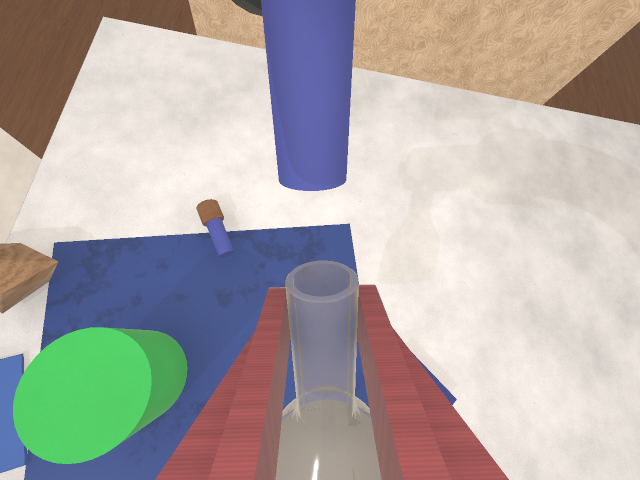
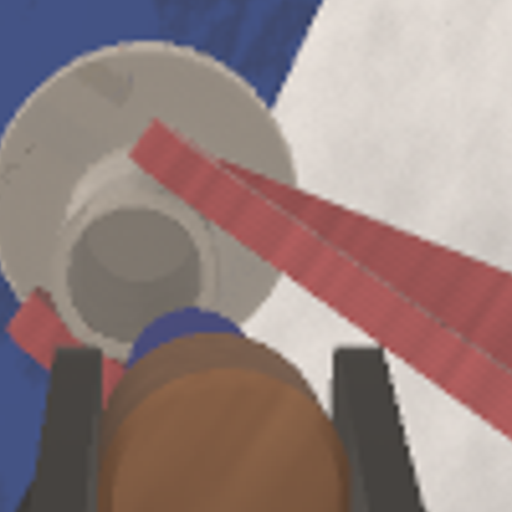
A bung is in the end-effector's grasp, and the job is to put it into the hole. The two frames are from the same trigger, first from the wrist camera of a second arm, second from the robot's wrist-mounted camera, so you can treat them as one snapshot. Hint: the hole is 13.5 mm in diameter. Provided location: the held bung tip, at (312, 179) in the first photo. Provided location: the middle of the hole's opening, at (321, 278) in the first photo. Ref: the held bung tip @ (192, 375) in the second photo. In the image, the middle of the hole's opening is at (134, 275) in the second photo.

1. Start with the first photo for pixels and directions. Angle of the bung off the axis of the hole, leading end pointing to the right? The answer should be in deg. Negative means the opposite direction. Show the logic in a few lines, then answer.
Leading end at (312, 179)
20 mm back along its center line: (309, 43)
If it were straight, that would be at (307, 43)
The difference has a component of 2.5 px to the right
At about 6.98 px/mm, that's 2.5 / 6.98 = 0.4 mm
Its rear end leans asin(0.4 / 20) = 1° that way, so its leading end points to the left
Final answer: -1

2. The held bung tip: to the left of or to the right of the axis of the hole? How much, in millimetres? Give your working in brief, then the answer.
Leading end at (312, 179), hole at (321, 278)
Gap along the axis ≈ 25.9 mm
Pushed straight in, it lands at (317, 298)
Its miss has a component of 5.0 px to the left
Scale that way ≈ 4.5 px/mm
Offset = 5.0 / 4.5 = 1.1 mm
Final answer: Left, 1.1 mm

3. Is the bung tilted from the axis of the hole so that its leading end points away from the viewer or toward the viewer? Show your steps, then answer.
If it were straight, the bung would be seen about 74° from end-on
It's seen about 72° from end-on
Its rear end leans 74 - 72 = 2° toward the viewer, so its leading end points away from the viewer
Final answer: Away

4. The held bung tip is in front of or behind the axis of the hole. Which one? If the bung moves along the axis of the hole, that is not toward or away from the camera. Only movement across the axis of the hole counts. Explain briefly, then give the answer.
Leading end at (312, 179), hole at (321, 278)
Gap along the axis ≈ 25.9 mm
Pushed straight in, it lands at (317, 298)
Its miss has a component of 20.1 px toward the viewer
Scale that way ≈ 2.67 px/mm
Offset = 20.1 / 2.67 = 7.5 mm
Final answer: In front
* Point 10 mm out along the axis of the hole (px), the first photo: (320, 240)
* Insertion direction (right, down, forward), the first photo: [0.03, 0.89, 0.46]
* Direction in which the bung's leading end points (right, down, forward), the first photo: [0.01, 0.87, 0.49]
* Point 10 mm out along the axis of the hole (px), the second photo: (132, 289)
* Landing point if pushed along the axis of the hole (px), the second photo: (190, 328)
